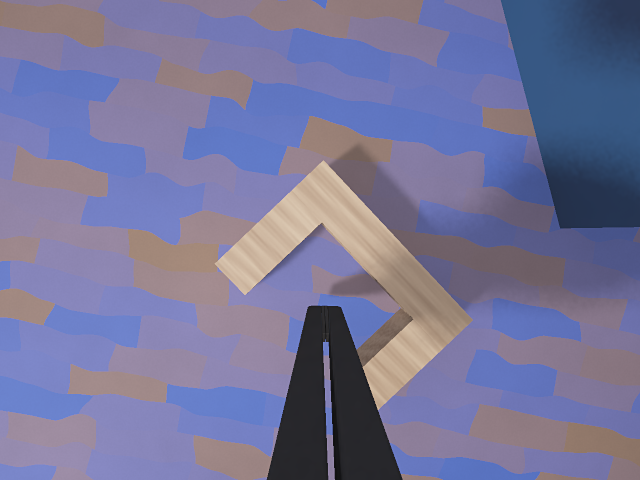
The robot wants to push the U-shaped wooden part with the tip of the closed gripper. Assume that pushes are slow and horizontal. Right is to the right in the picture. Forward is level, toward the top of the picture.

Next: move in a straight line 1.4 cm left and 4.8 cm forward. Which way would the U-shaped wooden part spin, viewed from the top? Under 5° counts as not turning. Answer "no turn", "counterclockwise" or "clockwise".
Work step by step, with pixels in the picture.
The push goes from (324, 309) to (292, 198).
In the picture, it goes mostly up.
The center of mass is at (354, 277).
The push's line passes left of the center of mass.
Pushing up, left of the center of mass, turns it clockwise.
Answer: clockwise

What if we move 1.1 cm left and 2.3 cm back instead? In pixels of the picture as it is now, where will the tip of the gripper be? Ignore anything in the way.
(299, 360)

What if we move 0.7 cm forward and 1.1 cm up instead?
(325, 299)

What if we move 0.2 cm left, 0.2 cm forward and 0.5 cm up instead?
(319, 307)

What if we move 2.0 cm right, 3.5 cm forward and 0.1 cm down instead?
(369, 229)
